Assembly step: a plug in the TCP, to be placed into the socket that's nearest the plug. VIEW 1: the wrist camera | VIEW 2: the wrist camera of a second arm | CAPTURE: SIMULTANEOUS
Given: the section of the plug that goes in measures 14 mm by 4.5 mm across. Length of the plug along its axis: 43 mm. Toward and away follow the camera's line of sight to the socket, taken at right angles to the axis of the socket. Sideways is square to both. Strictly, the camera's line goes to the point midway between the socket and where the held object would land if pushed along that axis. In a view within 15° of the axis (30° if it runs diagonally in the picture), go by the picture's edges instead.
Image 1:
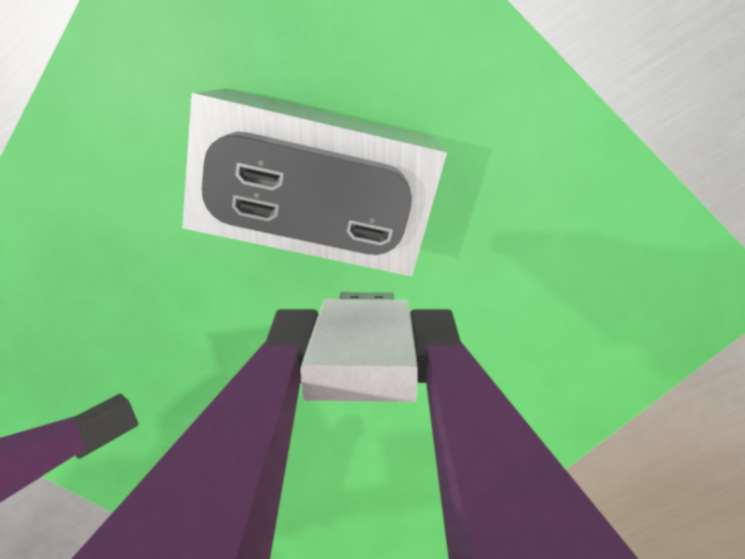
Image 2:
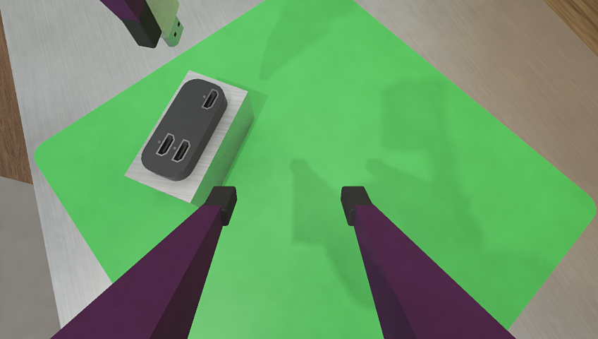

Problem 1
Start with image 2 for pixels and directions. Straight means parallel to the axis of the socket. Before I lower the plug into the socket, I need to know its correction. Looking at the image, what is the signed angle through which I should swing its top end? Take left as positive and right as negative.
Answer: -5°

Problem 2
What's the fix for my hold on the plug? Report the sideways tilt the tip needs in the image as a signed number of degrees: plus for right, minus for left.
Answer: -5°

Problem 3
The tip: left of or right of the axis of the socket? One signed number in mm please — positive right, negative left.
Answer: -0.6

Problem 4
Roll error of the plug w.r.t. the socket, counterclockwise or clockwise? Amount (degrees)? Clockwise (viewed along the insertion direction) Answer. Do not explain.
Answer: counterclockwise, 13°

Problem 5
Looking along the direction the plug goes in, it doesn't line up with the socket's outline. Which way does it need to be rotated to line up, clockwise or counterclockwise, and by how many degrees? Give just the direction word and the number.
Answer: clockwise 13

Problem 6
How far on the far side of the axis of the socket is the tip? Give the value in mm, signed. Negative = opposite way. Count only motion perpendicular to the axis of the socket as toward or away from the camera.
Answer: 0.6

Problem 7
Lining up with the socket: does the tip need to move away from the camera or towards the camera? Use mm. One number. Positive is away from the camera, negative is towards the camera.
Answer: -0.6
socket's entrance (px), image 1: [369, 233]
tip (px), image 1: [367, 299]
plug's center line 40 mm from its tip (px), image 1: [359, 375]
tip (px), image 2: [177, 35]
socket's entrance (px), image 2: [211, 99]
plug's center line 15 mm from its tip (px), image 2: [159, 9]
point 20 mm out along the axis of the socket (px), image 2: [202, 82]
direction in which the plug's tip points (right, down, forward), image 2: [0.08, 0.29, 0.95]
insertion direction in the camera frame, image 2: [-0.02, 0.29, 0.96]
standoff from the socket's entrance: 57.2 mm
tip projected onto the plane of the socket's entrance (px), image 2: [210, 99]
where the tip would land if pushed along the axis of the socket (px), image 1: [369, 231]
